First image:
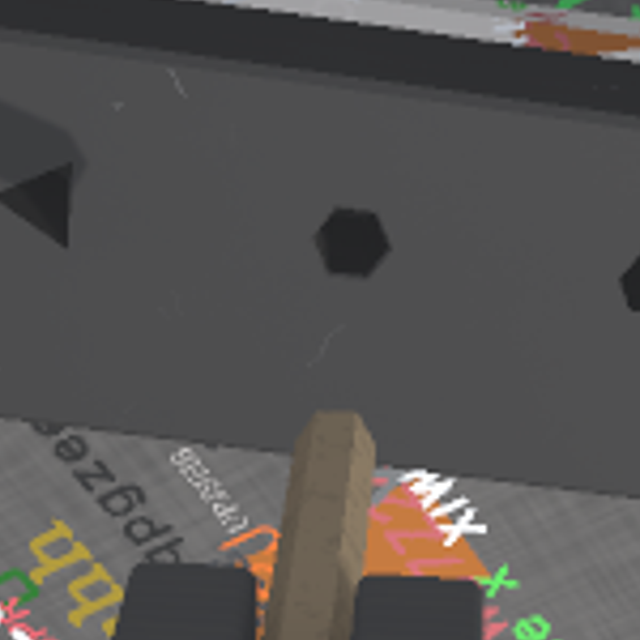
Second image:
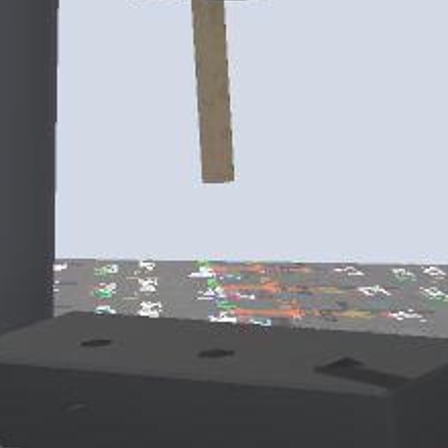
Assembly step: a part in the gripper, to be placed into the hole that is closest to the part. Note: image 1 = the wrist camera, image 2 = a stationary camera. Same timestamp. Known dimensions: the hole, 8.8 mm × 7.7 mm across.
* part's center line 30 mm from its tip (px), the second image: (210, 48)
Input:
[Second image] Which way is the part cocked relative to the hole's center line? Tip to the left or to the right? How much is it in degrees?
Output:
left, 2 degrees
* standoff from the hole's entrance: 38.9 mm
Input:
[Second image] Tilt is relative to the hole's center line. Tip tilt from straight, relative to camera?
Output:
2° away from the camera.
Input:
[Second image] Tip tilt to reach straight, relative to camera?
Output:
2° toward the camera.
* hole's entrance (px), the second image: (217, 353)
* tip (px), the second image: (218, 180)
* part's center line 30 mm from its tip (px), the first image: (315, 591)
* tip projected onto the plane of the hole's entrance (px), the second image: (233, 347)
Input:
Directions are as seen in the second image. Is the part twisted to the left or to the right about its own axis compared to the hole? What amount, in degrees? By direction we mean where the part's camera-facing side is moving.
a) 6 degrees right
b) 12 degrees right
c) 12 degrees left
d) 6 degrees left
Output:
a
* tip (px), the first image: (335, 444)
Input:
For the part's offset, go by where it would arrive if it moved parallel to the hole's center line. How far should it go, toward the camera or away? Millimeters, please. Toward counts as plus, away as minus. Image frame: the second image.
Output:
+4.5 mm
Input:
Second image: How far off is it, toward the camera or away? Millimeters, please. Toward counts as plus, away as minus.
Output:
-4.5 mm
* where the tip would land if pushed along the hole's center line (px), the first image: (341, 291)
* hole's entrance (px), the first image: (350, 243)
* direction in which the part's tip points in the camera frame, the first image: [0.06, -0.58, 0.81]
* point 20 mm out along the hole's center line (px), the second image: (209, 267)
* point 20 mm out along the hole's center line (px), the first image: (348, 314)
